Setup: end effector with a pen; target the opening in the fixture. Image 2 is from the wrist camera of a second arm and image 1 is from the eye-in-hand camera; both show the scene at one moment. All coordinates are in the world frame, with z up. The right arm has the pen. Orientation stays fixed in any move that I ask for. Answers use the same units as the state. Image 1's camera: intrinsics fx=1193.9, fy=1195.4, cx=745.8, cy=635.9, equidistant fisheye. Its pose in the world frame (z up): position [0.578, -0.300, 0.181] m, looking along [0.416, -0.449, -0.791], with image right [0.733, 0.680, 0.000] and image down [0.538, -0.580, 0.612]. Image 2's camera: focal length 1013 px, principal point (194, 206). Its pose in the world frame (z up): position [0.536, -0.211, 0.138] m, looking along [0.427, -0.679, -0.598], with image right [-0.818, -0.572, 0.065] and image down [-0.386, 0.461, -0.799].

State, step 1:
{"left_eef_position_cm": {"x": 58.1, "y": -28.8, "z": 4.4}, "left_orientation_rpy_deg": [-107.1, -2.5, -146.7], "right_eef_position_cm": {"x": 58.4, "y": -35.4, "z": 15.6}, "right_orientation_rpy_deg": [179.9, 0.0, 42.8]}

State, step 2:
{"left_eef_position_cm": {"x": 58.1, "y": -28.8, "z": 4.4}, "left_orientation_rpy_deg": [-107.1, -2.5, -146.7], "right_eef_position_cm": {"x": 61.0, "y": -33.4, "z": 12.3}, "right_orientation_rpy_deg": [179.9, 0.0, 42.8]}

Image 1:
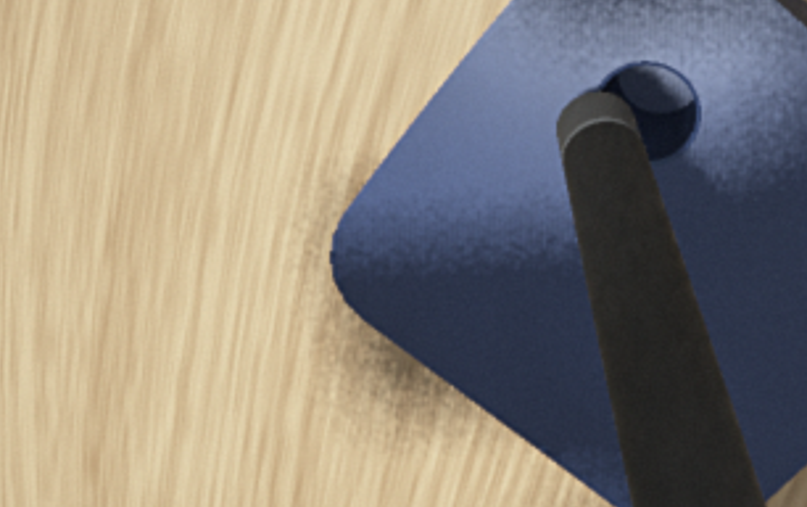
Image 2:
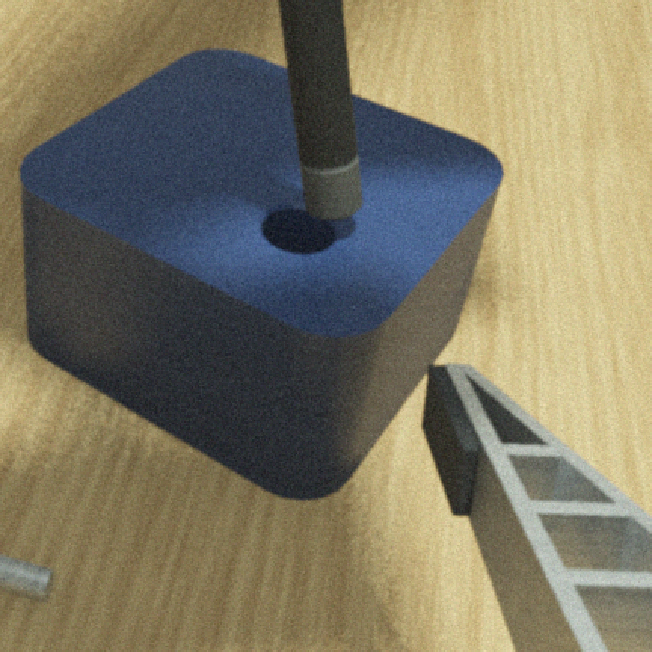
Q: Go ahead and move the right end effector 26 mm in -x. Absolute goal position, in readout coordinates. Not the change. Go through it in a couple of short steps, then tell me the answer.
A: Now at {"x": 61.0, "y": -33.4, "z": 12.3}
Move by {"x": -2.6, "y": 0.0, "z": 0.0}
x: 61.0 - 2.6 = 58.4
y: -33.4 + 0.0 = -33.4
z: 12.3 + 0.0 = 12.3
So: {"x": 58.4, "y": -33.4, "z": 12.3}

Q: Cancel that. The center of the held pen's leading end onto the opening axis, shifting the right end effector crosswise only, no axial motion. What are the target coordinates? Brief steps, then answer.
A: Now at {"x": 61.0, "y": -33.4, "z": 12.3}
Move by {"x": 0.4, "y": 0.4, "z": 0.0}
x: 61.0 + 0.4 = 61.4
y: -33.4 + 0.4 = -33.0
z: 12.3 + 0.0 = 12.3
So: {"x": 61.4, "y": -33.0, "z": 12.3}
